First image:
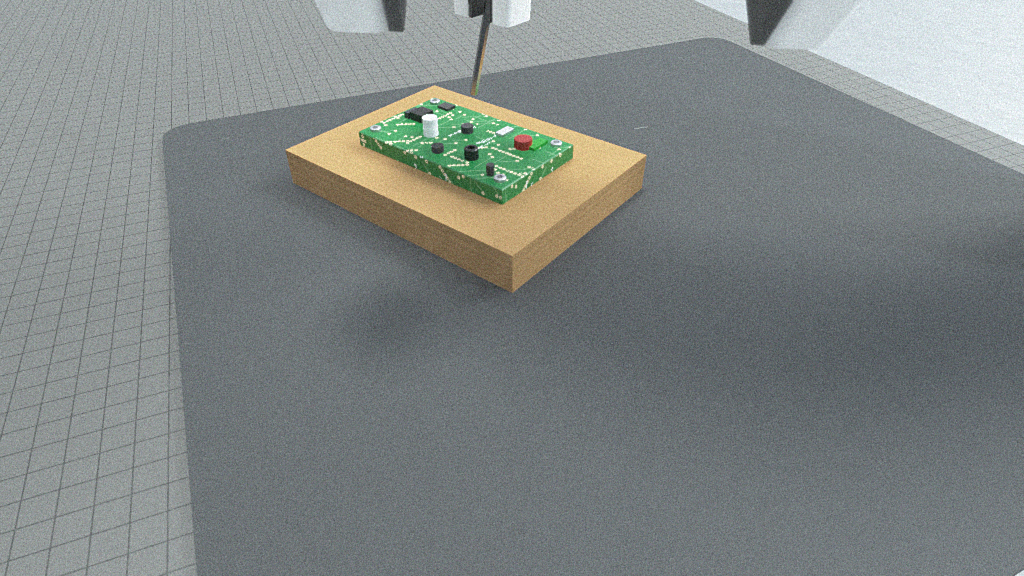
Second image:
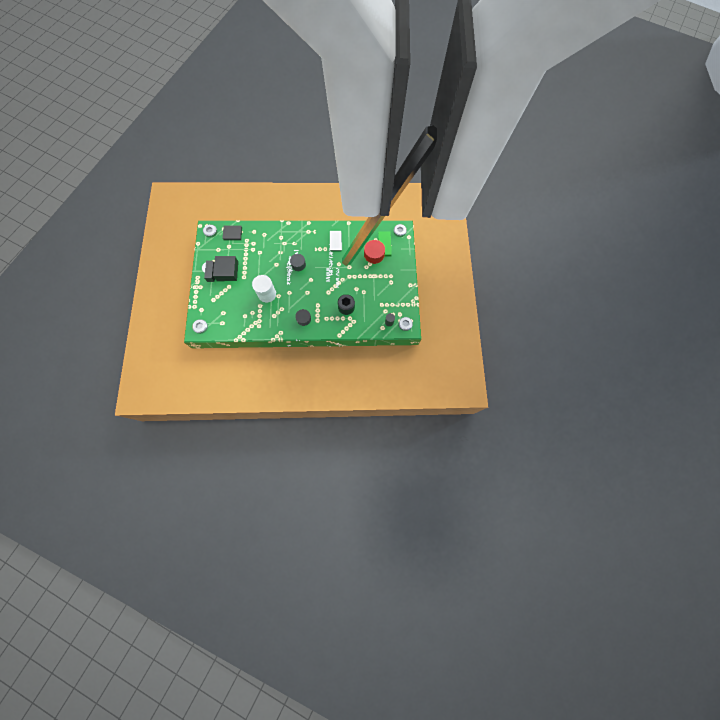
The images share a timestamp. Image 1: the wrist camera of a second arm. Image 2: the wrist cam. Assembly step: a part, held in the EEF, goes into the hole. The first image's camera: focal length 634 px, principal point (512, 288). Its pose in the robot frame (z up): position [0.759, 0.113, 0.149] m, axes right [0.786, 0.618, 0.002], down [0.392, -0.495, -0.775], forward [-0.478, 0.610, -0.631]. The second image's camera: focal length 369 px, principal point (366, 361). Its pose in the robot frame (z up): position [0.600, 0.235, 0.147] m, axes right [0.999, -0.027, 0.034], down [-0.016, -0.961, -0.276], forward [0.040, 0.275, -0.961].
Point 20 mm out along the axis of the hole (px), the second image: (344, 272)
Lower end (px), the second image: (346, 261)
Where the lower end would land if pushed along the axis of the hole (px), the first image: (475, 145)

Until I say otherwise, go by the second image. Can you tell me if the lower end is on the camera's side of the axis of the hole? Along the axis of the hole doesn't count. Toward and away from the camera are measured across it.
No

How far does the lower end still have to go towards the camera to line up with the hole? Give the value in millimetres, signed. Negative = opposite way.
2

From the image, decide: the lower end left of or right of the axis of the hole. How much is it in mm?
Right, 1 mm

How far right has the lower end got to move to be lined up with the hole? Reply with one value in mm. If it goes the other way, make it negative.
-1
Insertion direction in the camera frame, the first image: [0.00, 0.78, 0.63]

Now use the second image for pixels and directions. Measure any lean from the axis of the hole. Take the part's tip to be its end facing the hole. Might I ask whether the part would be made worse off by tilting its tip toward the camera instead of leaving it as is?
No

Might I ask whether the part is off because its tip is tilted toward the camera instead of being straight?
No
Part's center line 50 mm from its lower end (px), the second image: (433, 132)

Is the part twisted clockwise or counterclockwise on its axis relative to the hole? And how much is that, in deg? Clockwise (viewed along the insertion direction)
Unclear from this view: probably between 6° clockwise and 23° counterclockwise. A closer look or another angle would help.
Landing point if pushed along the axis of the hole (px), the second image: (347, 296)
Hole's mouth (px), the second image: (346, 301)

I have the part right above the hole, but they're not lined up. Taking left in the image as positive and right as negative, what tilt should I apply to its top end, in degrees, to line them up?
18°

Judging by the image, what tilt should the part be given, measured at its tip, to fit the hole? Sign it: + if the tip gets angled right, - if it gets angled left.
18°
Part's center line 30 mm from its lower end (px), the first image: (485, 24)
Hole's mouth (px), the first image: (471, 147)
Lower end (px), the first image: (473, 93)

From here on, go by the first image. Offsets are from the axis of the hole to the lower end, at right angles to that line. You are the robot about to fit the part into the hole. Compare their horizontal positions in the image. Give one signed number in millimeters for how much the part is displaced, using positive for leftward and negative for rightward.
-2 mm

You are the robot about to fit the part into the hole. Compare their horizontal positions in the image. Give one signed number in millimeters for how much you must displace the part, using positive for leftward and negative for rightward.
+2 mm
